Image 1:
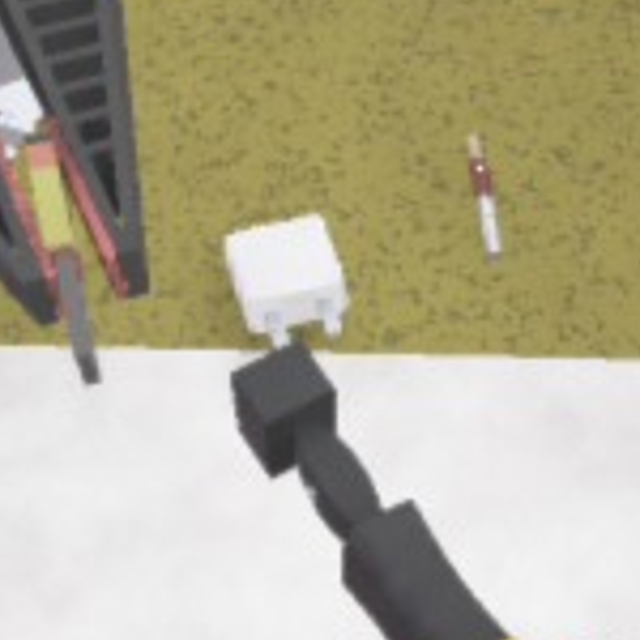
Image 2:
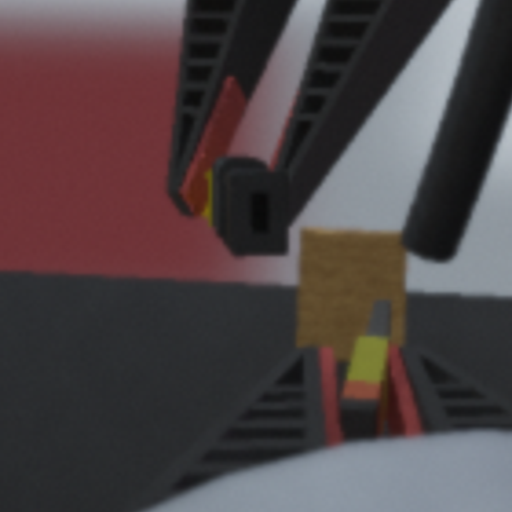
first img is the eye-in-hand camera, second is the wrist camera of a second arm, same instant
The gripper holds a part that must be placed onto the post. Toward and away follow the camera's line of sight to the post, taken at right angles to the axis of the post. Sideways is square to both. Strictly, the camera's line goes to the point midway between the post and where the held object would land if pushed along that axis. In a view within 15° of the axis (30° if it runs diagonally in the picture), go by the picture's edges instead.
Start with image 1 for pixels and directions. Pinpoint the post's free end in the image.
(88, 371)

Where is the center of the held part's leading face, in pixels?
(267, 386)

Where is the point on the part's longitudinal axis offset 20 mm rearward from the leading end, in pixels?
(335, 484)

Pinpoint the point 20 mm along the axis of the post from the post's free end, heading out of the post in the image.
(107, 464)

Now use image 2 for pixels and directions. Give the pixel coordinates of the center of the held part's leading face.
(260, 214)

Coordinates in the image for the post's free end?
(383, 320)

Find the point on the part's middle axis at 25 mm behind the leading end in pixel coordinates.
(247, 206)

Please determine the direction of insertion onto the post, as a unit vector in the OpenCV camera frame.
[-0.11, 0.24, -0.96]

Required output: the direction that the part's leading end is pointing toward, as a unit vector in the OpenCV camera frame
[0.18, 0.12, -0.98]

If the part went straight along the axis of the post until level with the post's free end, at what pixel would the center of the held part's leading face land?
(237, 239)

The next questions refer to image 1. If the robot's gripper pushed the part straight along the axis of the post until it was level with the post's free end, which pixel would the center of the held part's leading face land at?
(235, 277)

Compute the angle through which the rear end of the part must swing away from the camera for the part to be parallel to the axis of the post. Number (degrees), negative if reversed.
-7

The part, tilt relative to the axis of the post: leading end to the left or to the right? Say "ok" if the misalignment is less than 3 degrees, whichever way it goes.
left

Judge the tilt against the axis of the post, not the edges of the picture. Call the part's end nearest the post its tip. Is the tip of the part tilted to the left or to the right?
The tip is tilted to the left.

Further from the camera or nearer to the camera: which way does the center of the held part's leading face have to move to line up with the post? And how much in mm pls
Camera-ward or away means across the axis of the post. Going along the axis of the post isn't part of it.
further, 15.3 mm

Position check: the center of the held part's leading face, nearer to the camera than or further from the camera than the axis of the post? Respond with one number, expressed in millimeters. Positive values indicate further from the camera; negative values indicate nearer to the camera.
-15.3

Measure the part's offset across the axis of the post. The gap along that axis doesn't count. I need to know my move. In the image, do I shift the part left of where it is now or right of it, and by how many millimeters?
Left of it, 27.2 mm

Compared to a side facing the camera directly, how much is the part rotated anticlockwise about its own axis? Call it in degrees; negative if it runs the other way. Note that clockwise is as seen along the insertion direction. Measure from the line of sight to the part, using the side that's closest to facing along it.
-15
